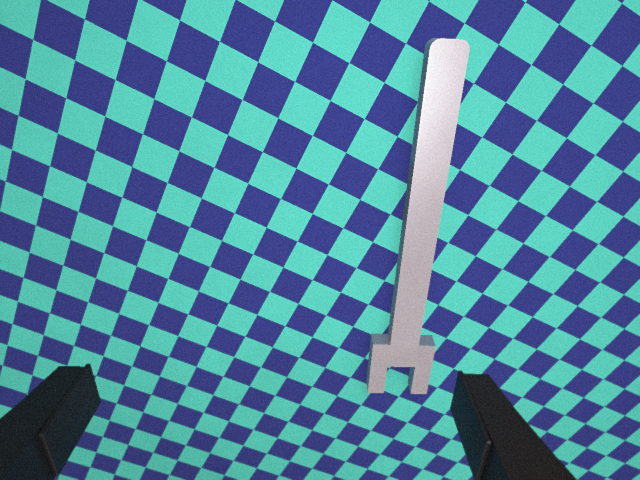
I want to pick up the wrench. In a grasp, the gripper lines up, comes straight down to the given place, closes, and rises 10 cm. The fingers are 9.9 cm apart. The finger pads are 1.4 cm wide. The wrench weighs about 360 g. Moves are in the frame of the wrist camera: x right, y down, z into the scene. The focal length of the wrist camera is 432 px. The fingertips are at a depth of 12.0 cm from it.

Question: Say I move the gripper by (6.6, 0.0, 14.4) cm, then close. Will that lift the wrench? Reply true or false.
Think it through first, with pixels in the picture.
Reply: Open fingertips: (326, 303) and (488, 307)
Their height above the table: 0.5 cm
Way in: clear.
The fingers overlap it by 0.6 cm from their tips.
Width at the pads: 1.7 cm
Once gripped, the pads press on it head-on.
Weight: about 360 g
Center of mass: (414, 262), 3.1 cm horizontally from the middle of where it's gripped
The pads can hold that.
Answer: true

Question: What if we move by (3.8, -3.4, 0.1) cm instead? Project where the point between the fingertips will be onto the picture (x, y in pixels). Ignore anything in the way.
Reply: (412, 263)

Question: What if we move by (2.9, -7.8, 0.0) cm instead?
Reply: (381, 103)

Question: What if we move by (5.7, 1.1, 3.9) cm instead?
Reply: (441, 379)
